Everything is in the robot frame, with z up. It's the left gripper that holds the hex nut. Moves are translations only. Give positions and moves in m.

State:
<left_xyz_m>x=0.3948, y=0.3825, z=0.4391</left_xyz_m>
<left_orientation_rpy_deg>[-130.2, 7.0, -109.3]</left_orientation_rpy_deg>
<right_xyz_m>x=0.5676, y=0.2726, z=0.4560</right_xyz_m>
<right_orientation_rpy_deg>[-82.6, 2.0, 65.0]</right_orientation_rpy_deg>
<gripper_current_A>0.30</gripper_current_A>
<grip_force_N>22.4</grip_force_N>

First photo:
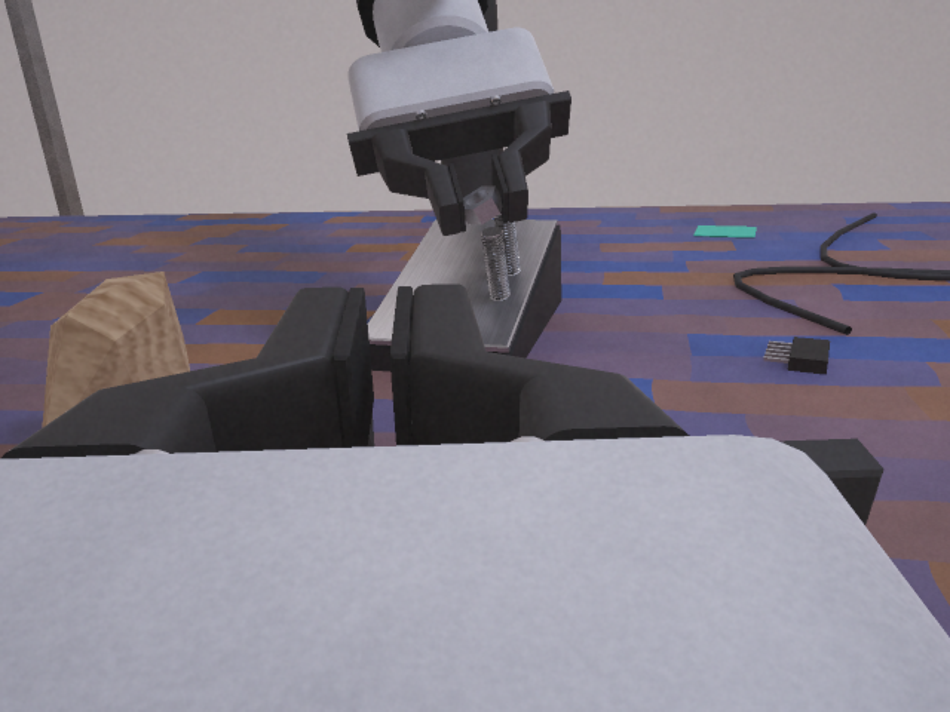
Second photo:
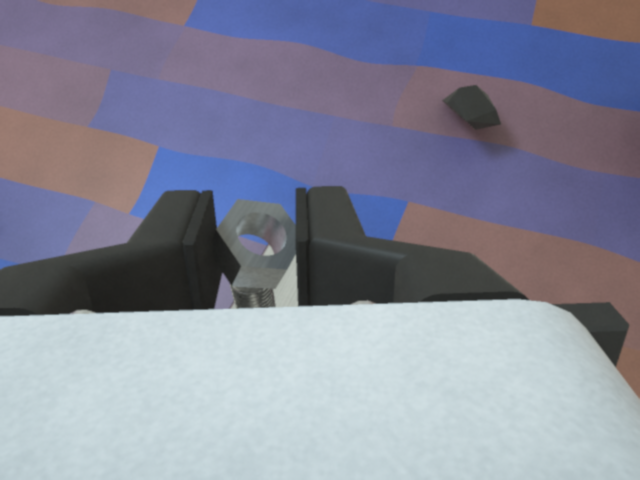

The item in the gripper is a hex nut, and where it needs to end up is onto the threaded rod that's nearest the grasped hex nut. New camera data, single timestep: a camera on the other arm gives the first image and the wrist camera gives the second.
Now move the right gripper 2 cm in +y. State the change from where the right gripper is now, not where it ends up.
x=0.0000, y=0.0200, z=0.0000
